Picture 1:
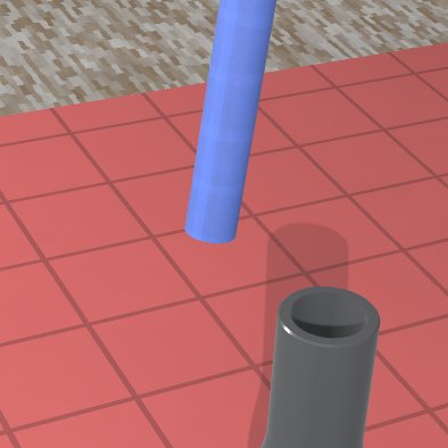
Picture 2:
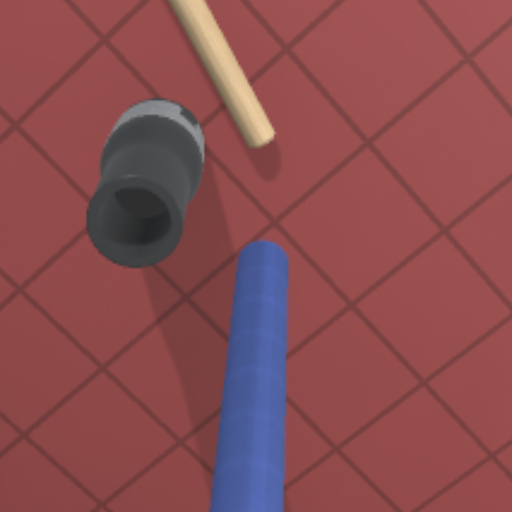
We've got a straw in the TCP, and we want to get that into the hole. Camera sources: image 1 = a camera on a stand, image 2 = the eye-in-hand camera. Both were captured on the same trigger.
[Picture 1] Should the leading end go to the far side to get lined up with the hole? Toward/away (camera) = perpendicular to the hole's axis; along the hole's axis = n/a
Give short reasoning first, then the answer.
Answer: Picture 1: leading end at (210, 232), hole at (329, 314)
Picture 2: leading end at (262, 262), hole at (134, 222)
Let g be the gap along the axis, d the offset away from picture 1's camera, and s the offset to the right in picture 1
s ≈ -25.6 mm
In picture 1 it looks 14.1 mm out along the axis: 0.81 g + 0.58 d + 0.03 s = 14.1
In picture 2 it looks 0.2 mm out along the axis: 0.31 g + 0.82 d + 0.48 s = 0.2
Solving: g = 10.2 mm, d = 11.4 mm
=> No
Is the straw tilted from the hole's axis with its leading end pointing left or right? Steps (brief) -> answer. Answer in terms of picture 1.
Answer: Leading end at (210, 232)
30 mm back along its center line: (233, 93)
If it were straight, that would be at (217, 100)
The difference has a component of 14.5 px right
At about 5.16 px/mm, that's 14.5 / 5.16 = 2.8 mm
Its rear end leans asin(2.8 / 30) = 5° that way, so its leading end points left
=> Left
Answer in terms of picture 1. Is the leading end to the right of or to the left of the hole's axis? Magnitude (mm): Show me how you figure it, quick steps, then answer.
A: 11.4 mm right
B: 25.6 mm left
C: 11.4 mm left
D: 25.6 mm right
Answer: Leading end at (210, 232), hole at (329, 314)
Gap along the axis ≈ 10.3 mm
Pushed straight in, it lands at (208, 273)
Its miss has a component of 123.8 px left
Scale that way ≈ 4.84 px/mm
Offset = 123.8 / 4.84 = 25.6 mm
=> B
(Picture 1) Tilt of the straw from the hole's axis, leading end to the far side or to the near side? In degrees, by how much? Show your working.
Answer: If it were straight, the straw would be seen about 57° from end-on
It's seen about 66° from end-on
Its rear end leans 66 - 57 = 9° to the far side, so its leading end points to the near side
=> Near side, 9°
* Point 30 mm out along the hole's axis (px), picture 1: (343, 187)
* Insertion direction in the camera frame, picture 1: [-0.08, 0.80, 0.60]
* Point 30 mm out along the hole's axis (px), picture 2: (120, 270)
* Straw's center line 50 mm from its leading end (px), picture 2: (253, 409)
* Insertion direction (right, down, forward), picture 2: [0.00, -0.36, 0.93]
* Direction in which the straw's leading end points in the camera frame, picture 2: [0.06, -0.50, 0.86]
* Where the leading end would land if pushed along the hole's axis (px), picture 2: (261, 247)
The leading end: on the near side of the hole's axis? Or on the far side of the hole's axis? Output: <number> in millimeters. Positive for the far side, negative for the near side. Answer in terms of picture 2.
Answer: 2.8
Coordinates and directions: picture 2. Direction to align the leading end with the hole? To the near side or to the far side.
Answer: Near side
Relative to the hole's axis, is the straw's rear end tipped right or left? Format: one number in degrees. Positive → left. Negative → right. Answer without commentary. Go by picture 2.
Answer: 3
